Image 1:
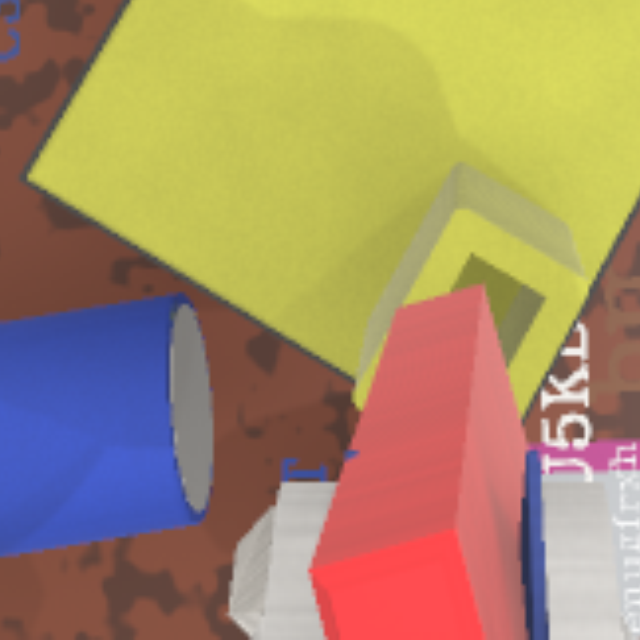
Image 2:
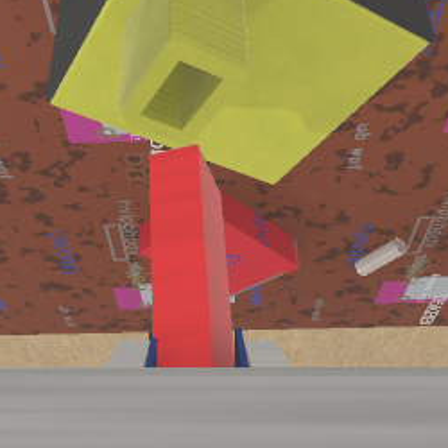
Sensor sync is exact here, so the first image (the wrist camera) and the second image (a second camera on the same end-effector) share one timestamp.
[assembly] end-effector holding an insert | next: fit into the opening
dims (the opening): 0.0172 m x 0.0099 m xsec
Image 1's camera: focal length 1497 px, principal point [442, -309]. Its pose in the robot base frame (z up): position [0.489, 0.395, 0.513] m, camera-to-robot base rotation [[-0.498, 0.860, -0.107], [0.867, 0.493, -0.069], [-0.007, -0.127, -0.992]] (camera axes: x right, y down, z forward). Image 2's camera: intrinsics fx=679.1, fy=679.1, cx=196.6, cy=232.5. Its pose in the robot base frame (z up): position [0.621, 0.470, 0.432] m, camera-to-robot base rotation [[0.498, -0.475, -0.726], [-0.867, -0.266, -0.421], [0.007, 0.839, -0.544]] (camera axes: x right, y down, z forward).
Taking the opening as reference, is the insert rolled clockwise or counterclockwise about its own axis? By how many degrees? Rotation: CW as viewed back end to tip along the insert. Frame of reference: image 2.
counterclockwise, 46°
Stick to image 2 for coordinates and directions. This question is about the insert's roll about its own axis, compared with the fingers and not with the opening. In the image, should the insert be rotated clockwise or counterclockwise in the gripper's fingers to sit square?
clockwise
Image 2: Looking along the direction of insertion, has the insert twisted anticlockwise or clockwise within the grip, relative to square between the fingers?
anticlockwise
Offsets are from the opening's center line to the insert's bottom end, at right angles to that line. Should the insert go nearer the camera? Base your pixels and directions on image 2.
Yes
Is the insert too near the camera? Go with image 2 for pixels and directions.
No
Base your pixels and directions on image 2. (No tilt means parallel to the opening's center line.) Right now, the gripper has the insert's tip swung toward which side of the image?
Left
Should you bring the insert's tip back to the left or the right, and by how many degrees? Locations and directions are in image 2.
The right, 3°
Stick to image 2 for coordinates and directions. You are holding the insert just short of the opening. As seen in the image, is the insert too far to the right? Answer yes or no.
Yes
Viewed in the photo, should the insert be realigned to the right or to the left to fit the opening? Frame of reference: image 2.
Left
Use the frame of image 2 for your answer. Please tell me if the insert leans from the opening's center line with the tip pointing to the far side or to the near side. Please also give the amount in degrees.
near side, 2°
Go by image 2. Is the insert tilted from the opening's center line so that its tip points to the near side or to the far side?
near side
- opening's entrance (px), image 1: [471, 343]
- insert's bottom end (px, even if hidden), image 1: [462, 374]
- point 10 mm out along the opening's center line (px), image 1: [472, 371]
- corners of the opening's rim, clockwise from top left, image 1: [471, 252], [546, 297], [471, 435], [396, 389]
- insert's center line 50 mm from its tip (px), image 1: [434, 582]
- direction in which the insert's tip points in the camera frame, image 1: [0.05, 0.16, 0.99]
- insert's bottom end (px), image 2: [186, 170]
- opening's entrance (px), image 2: [180, 97]
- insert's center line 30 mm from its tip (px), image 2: [194, 314]
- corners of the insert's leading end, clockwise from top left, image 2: [157, 152], [193, 144], [213, 186], [179, 193]
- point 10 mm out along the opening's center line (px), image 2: [180, 135]
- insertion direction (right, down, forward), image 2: [-0.01, -0.84, 0.54]
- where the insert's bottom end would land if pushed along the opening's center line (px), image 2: [186, 104]
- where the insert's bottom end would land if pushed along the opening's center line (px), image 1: [461, 325]
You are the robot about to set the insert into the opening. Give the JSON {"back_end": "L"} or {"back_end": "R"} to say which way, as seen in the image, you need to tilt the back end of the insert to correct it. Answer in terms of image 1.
{"back_end": "R"}
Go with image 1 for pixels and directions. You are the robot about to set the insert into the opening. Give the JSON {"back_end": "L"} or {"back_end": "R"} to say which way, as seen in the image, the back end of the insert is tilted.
{"back_end": "L"}
